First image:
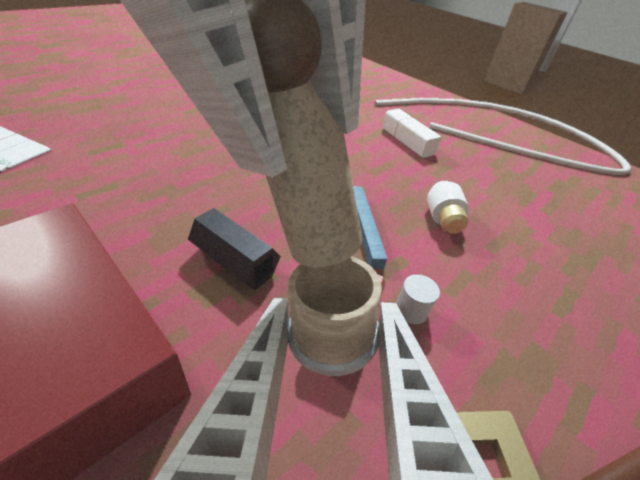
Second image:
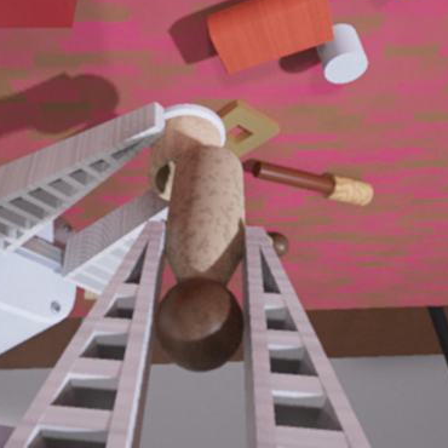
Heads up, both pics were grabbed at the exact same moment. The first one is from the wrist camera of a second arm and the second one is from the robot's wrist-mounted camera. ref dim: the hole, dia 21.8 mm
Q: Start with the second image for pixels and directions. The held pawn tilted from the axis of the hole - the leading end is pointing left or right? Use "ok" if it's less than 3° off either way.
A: Right
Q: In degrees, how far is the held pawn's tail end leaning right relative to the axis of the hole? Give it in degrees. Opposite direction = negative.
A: -5
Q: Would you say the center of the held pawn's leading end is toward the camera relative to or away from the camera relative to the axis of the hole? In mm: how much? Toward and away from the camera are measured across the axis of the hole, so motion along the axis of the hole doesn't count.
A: 9.4 mm toward
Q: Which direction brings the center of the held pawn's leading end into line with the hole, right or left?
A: Left
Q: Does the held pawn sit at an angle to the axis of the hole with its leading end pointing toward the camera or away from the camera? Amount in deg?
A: 11° away
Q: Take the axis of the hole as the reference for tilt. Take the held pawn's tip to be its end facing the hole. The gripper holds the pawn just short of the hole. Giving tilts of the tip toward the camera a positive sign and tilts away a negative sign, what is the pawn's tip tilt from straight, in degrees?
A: -11°
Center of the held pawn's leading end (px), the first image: (326, 244)
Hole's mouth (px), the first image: (334, 283)
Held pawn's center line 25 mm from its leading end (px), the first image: (307, 167)
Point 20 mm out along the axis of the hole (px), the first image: (335, 226)
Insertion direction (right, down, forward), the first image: [0.01, 0.78, 0.63]
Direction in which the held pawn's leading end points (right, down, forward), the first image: [0.21, 0.80, 0.56]
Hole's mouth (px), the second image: (186, 180)
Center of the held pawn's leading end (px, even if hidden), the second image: (208, 171)
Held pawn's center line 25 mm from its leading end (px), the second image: (204, 228)
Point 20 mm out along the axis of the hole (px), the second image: (187, 230)
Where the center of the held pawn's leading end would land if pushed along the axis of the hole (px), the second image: (207, 161)
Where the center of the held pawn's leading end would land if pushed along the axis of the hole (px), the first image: (326, 255)
